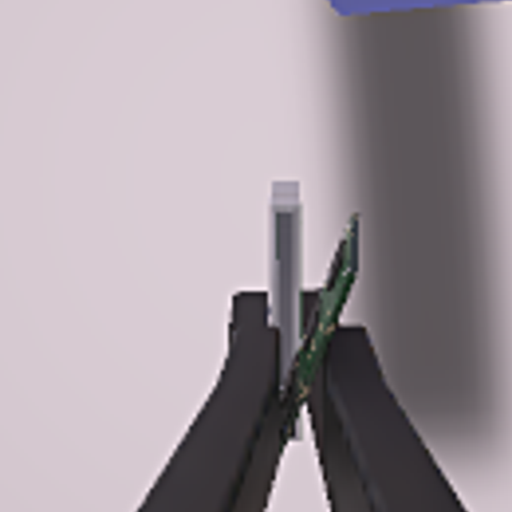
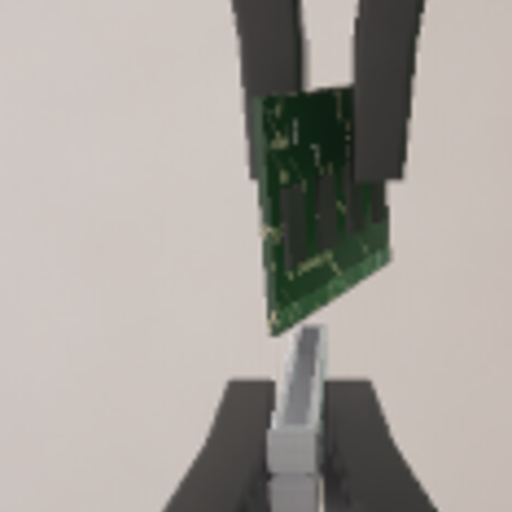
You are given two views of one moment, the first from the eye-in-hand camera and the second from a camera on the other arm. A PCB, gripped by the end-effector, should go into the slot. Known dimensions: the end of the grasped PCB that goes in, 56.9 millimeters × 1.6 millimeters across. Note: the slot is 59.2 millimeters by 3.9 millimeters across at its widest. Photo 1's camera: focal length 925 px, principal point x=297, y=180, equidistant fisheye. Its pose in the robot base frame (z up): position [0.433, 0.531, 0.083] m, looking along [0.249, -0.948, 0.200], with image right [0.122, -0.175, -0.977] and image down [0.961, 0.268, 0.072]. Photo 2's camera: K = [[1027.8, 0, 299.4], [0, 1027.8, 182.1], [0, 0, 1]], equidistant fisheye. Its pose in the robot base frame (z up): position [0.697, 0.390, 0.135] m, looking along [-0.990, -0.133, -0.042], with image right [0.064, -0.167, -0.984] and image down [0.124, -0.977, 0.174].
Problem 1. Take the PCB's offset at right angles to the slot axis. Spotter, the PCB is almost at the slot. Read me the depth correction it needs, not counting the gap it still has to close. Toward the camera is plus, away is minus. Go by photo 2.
+6 mm

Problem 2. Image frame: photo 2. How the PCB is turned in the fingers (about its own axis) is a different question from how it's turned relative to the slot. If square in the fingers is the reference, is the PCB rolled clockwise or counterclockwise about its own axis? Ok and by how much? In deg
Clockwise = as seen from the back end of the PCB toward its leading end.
clockwise, 19.9°

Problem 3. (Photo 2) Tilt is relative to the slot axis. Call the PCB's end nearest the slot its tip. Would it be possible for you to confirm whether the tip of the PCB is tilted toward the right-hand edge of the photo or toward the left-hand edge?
It is tilted toward the right-hand edge.

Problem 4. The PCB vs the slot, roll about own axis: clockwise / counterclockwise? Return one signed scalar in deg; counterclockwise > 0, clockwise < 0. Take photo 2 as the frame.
-19.9

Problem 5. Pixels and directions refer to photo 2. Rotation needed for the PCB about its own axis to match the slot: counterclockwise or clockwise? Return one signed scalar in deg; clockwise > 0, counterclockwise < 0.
-19.9

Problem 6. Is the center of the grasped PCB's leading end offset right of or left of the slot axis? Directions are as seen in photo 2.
right

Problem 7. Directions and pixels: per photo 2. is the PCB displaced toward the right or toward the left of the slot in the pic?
toward the right
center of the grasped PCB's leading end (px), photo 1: x=310, y=325
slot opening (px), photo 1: x=285, y=330
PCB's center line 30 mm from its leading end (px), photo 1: x=301, y=387
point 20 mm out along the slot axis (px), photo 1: x=284, y=367
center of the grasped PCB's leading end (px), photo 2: x=338, y=295
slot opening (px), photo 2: x=304, y=368
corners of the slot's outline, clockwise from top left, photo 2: x=301, y=324, x=320, y=325, x=307, y=426, x=280, y=426
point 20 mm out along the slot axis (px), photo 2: x=304, y=258
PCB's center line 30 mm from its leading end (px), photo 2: x=328, y=130
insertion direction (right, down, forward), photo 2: [-0.01, 0.99, 0.12]
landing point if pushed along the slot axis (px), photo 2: x=337, y=358
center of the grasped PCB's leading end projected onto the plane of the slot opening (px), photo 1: x=310, y=305

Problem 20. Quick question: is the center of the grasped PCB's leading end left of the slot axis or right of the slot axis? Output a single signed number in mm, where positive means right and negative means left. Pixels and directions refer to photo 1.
6

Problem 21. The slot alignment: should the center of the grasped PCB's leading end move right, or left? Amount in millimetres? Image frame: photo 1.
left, 6 mm

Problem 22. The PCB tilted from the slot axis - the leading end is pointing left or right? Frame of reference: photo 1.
right

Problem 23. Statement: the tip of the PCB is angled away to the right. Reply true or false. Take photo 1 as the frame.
true
